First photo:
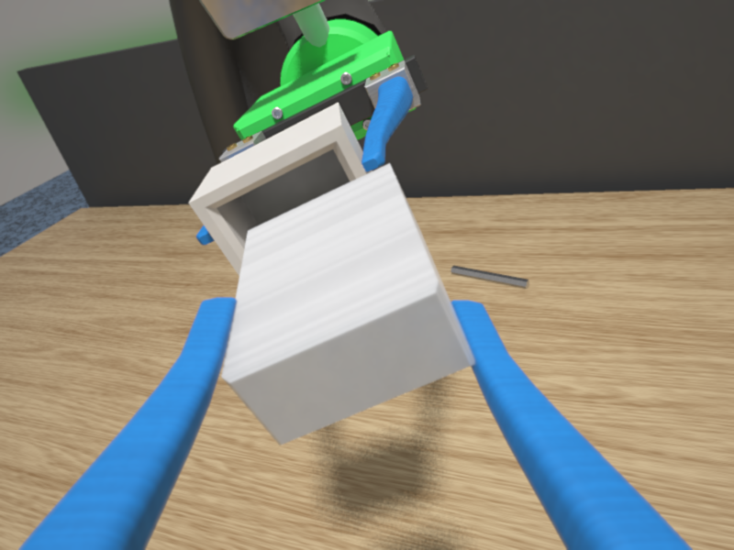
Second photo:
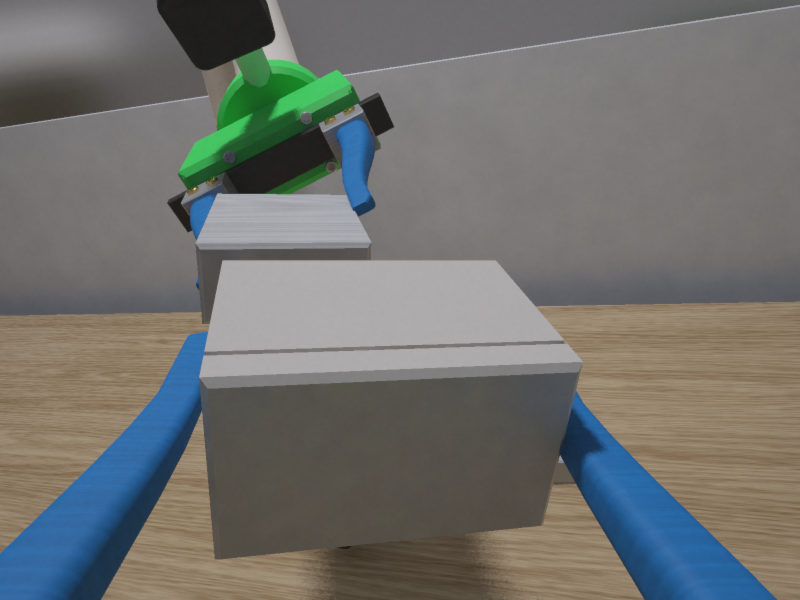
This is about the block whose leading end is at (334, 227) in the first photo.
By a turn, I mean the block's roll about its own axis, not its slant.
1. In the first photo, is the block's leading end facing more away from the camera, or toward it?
Away
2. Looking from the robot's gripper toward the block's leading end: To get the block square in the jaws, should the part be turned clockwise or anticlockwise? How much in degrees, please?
28° clockwise
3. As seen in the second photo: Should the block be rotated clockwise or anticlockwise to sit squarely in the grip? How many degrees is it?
28° anticlockwise
